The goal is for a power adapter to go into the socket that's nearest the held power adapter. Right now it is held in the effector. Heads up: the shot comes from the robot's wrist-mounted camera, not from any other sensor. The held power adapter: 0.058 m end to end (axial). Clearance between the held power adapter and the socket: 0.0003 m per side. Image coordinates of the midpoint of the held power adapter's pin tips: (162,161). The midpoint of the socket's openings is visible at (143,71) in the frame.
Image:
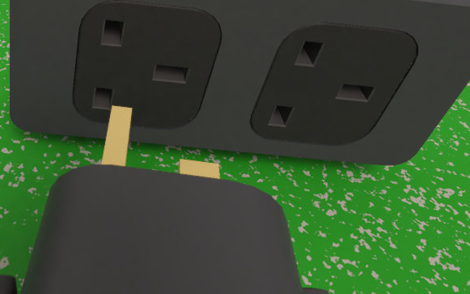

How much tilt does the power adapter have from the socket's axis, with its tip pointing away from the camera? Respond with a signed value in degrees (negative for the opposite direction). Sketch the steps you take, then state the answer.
If it were straight, the power adapter would be seen about 49° from end-on
It's seen about 46° from end-on
Its rear end leans 49 - 46 = 3° nearer to the camera, so its tip points further from the camera
Final answer: +3
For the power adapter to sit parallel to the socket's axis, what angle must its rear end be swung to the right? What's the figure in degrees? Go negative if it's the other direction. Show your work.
Tip at (162,161)
20 mm back along its center line: (158,243)
If it were straight, that would be at (171,247)
The difference has a component of 12.2 px to the left
At about 5.61 px/mm, that's 12.2 / 5.61 = 2.2 mm
Its rear end leans asin(2.2 / 20) = 6° that way, so its tip points to the right
Final answer: +6
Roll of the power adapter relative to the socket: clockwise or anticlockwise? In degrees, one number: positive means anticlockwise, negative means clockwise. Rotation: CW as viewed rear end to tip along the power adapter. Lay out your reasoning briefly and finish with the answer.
Across its tip, its midline runs from (108,154) to (216,168)
Matched to the socket, that would run from (109,151) to (215,171)
So it's rolled about 4° anticlockwise
Final answer: +4
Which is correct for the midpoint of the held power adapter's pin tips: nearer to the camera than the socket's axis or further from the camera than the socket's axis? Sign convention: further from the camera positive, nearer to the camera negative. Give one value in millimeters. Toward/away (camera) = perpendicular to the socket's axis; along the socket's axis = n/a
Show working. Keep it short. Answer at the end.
Tip at (162,161), socket at (143,71)
Gap along the axis ≈ 30.9 mm
Pushed straight in, it lands at (152,72)
Its miss has a component of 1.6 px further from the camera
Scale that way ≈ 2.96 px/mm
Offset = 1.6 / 2.96 = 0.5 mm
Final answer: +0.5
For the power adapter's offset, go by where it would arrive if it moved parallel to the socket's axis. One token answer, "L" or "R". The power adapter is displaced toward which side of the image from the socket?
R
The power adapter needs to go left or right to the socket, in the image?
Left
